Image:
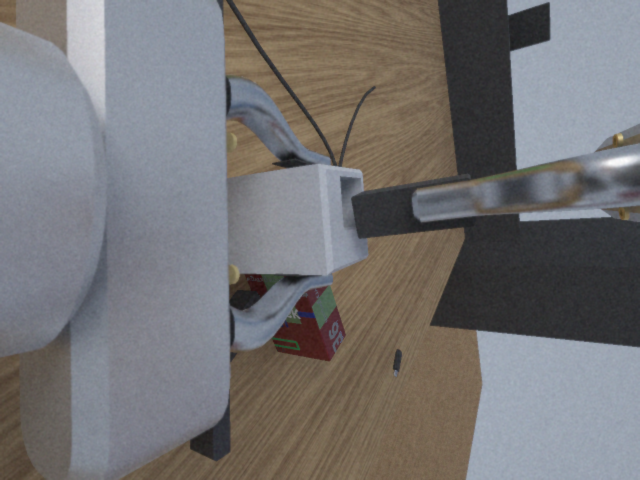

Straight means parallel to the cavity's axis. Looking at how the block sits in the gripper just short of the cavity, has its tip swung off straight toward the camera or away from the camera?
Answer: Its tip has swung 5° toward the camera.

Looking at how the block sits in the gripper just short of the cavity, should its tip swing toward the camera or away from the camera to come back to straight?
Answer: Its tip should swing 5° away from the camera.

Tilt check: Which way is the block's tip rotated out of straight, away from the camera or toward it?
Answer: The tip is rotated 5° toward the camera.

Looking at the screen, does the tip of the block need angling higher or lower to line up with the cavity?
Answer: Higher

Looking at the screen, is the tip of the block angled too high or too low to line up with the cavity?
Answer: Too low

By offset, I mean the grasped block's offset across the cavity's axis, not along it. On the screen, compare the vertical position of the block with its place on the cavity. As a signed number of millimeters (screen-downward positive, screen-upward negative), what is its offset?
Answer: +5 mm

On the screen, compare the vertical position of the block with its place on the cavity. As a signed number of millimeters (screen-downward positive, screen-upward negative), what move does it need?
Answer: -5 mm

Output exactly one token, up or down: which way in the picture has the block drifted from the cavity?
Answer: down
